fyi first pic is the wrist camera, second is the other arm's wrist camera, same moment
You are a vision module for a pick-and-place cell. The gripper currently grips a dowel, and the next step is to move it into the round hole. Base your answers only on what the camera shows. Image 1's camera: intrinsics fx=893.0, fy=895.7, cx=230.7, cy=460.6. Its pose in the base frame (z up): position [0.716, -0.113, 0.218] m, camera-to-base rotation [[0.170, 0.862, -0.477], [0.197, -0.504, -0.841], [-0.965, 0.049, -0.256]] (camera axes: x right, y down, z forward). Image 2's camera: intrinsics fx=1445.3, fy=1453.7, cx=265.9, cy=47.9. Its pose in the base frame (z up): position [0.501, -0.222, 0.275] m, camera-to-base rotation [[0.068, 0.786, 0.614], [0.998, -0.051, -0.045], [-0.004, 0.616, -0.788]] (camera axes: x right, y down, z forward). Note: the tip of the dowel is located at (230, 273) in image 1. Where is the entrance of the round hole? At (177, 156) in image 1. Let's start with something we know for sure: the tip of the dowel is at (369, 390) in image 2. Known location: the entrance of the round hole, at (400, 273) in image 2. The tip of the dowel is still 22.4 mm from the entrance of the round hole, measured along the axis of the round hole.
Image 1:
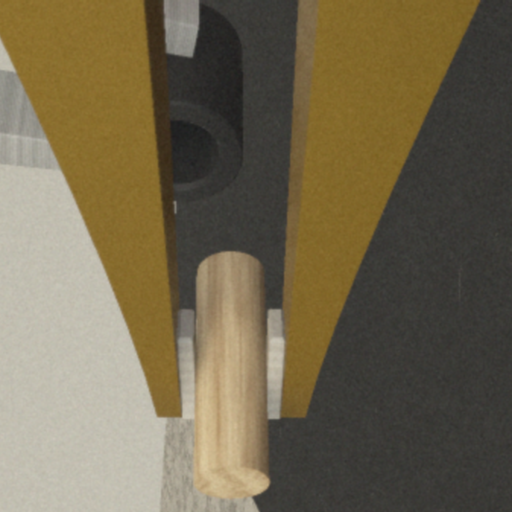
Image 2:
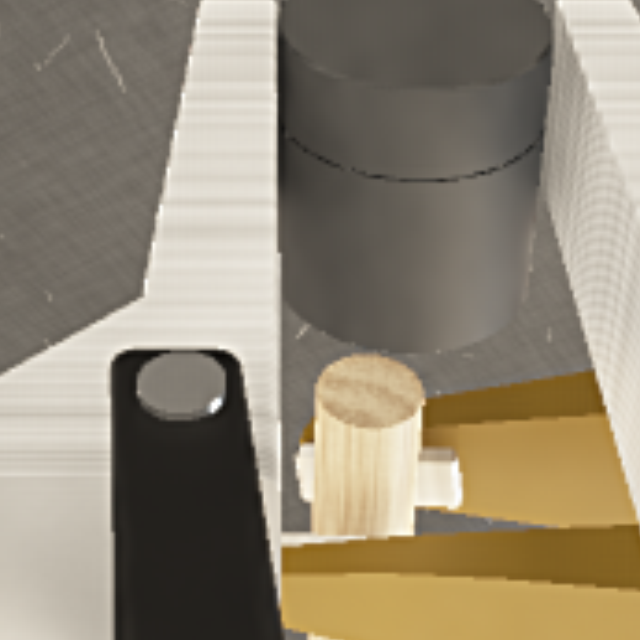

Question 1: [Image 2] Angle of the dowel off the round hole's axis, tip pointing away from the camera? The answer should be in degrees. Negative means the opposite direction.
0
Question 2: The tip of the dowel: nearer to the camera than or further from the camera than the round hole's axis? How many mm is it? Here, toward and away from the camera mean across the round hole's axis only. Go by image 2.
Further, 9.4 mm
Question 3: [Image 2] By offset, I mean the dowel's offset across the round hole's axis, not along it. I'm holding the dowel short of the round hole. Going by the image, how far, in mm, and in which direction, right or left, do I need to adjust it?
2.4 mm, right
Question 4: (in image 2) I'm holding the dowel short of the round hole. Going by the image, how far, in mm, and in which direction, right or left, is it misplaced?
2.4 mm, left
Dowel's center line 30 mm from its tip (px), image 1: (231, 436)
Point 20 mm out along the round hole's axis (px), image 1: (174, 248)
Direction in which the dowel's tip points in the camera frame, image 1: [0.00, -0.89, 0.45]
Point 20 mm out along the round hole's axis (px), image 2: (391, 441)
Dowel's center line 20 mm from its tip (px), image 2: (362, 530)
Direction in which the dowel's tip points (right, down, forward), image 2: [0.01, -0.87, -0.49]
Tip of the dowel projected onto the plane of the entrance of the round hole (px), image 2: (377, 210)
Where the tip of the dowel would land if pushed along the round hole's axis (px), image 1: (230, 171)
